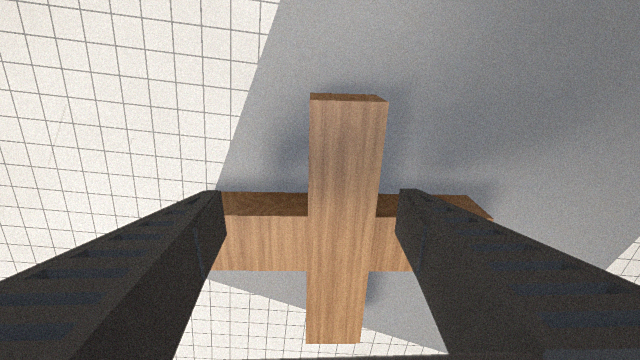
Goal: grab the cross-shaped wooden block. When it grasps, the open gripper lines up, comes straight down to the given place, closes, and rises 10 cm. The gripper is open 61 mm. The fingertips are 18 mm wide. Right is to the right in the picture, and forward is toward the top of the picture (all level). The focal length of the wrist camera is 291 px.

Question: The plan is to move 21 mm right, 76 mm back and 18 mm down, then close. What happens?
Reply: It's held firmly, and lifts cleanly.

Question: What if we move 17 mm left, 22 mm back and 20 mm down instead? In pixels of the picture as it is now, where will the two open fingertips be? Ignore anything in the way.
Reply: [203, 234] and [341, 232]

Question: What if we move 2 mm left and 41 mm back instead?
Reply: [232, 302] and [381, 299]

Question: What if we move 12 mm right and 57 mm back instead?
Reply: [270, 329] and [411, 325]

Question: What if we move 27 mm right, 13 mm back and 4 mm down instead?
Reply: [303, 235] and [460, 233]

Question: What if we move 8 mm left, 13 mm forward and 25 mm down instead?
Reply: [217, 155] and [364, 154]
